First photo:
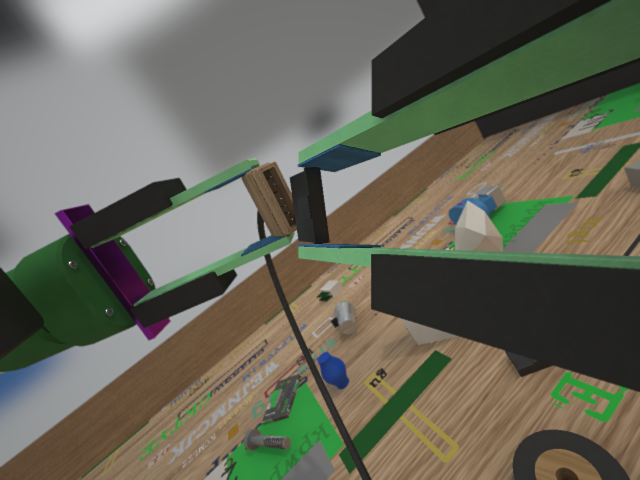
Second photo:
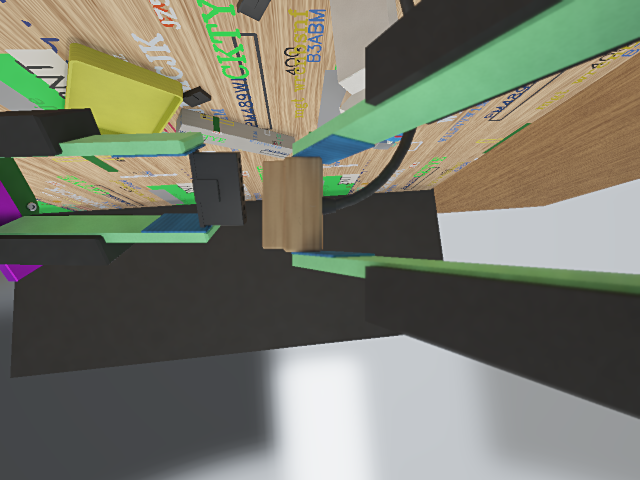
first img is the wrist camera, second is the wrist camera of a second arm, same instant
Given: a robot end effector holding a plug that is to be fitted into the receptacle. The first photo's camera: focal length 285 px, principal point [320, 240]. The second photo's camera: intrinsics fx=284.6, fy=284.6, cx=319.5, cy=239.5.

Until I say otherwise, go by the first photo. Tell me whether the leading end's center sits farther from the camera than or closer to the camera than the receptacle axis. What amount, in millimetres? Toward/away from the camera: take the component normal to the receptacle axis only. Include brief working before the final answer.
The first photo: leading end at [299, 208], receptacle at [282, 198]
The second photo: leading end at [242, 189], receptacle at [265, 206]
Let g be the gap along the axis, d the offset away from the first photo's camera, and s the offset downward in the first photo
s ≈ 7.4 mm
In the first photo it looks 6.5 mm out along the axis: 0.4 g + 0.92 d - 0.06 s = 6.5
In the second photo it looks 10.3 mm out along the axis: 0.97 g - 0.23 d + 0.03 s = 10.3
Solving: g = 11.0 mm, d = 2.7 mm
=> 2.7 mm farther
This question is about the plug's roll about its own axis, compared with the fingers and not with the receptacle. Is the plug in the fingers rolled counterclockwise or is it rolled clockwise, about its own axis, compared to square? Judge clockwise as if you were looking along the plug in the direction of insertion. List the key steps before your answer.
Across its leading end, its midline runs from [295, 176] to [304, 240]
Square in the fingers, that would run from [300, 176] to [299, 240]
So it's rolled about 10° counterclockwise
=> Counterclockwise
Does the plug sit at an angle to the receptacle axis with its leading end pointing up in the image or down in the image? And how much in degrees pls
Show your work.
Leading end at [299, 208]
20 mm back along its center line: [317, 206]
If it were straight, that would be at [319, 205]
The difference has a component of 0.3 px down in the image
At about 2.27 px/mm, that's 0.3 / 2.27 = 0.1 mm
Its back end leans asin(0.1 / 20) = 0° that way
=> 0°
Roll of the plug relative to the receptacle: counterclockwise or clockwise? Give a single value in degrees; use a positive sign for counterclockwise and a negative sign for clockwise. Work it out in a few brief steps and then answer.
Across its leading end, its midline runs from [295, 176] to [304, 240]
Matched to the receptacle, that would run from [285, 179] to [313, 236]
So it's rolled about 20° clockwise
=> -20
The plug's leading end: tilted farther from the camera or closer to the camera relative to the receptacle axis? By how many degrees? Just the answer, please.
3° farther
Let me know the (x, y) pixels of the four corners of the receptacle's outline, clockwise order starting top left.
[262, 172], [274, 166], [302, 222], [291, 228]
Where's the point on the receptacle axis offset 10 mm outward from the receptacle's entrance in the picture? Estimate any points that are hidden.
[290, 195]
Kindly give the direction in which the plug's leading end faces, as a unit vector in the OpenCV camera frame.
[-0.46, -0.03, 0.89]
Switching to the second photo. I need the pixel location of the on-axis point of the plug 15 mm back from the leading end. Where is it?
[209, 189]
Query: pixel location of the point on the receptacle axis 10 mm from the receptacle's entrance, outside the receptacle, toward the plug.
[243, 206]
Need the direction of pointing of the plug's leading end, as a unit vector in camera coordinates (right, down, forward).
[1.00, 0.00, 0.00]
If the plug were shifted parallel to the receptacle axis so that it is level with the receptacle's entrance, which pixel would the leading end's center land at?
[266, 189]
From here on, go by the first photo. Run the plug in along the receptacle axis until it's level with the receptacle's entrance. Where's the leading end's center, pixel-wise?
[290, 210]
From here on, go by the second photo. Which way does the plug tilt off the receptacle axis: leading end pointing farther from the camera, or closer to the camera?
Farther
